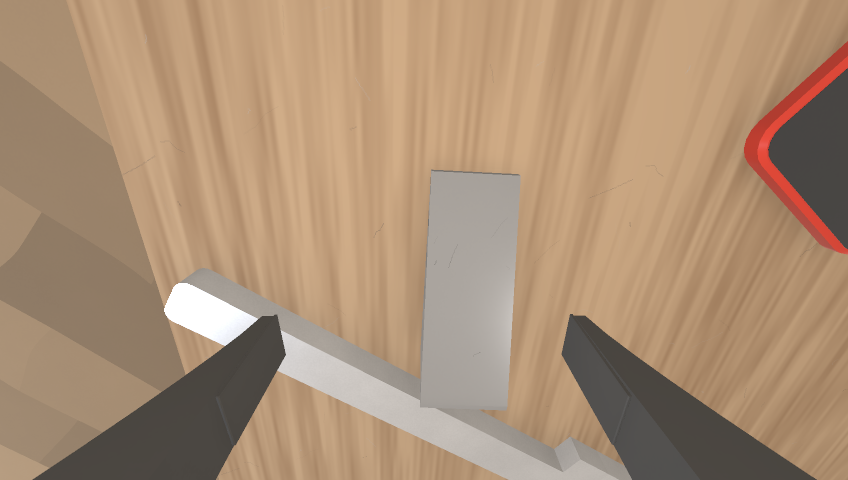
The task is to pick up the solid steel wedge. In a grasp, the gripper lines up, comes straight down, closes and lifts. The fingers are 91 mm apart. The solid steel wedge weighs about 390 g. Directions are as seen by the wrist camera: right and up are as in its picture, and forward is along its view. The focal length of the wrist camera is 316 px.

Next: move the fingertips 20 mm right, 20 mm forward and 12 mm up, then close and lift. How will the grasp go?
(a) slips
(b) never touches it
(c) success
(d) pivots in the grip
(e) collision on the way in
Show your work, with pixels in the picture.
Open fingertips: (358, 288) and (594, 287)
Their height above the table: 13 mm
Way in: clear.
The fingers overlap it by 9 mm from their tips.
Width at the pads: 33 mm
Once gripped, the pads press on it head-on.
Weight: about 390 g
Center of mass: (464, 308), 10 mm horizontally from the middle of where it's gripped
The pads can hold that.
Answer: c

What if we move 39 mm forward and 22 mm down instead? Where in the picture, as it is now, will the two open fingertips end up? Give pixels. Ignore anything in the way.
(321, 358) and (525, 357)

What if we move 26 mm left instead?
(200, 335) and (483, 334)
